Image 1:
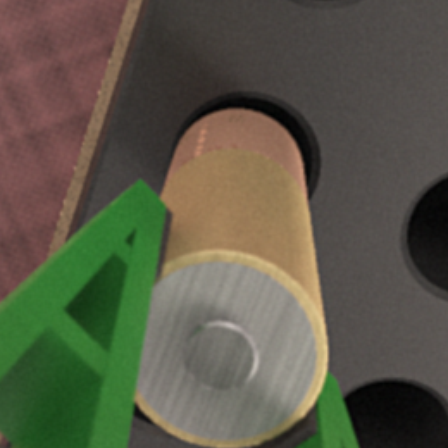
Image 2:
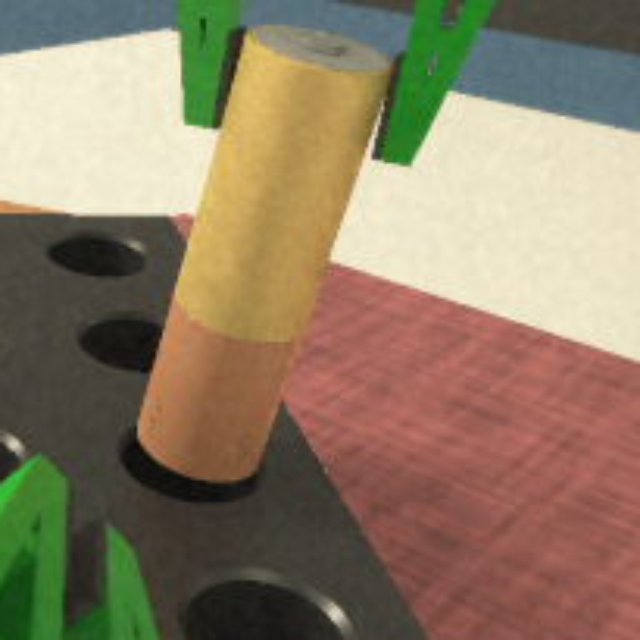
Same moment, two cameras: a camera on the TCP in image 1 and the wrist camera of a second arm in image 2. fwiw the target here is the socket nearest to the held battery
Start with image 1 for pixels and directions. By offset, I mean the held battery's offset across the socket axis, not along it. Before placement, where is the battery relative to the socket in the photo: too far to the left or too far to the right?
It's too far to the left.
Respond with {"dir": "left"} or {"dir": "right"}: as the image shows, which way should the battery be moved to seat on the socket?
{"dir": "right"}
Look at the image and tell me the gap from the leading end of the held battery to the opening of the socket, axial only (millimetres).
2
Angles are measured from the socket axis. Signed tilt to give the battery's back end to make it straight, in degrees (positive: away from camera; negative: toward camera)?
+5°
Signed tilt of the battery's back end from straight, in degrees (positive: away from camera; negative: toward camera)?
-5°
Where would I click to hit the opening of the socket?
(245, 164)
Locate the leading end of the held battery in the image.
(237, 172)
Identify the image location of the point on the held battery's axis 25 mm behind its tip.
(232, 217)
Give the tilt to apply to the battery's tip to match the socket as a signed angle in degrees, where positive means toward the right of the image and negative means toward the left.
-4°
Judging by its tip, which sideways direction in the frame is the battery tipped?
Right
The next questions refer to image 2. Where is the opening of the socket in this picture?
(190, 458)
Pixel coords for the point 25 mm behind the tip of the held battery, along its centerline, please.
(236, 318)
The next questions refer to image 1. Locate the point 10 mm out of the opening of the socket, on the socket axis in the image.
(249, 184)
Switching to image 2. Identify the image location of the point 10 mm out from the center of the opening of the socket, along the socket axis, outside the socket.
(199, 408)
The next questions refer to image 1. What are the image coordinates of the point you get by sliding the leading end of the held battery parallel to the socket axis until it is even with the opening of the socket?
(236, 167)
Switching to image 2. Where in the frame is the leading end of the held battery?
(197, 444)
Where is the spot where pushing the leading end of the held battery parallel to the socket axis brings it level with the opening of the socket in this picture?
(195, 454)
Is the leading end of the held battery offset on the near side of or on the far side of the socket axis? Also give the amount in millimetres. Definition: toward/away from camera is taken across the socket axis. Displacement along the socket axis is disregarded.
1 mm to the far side
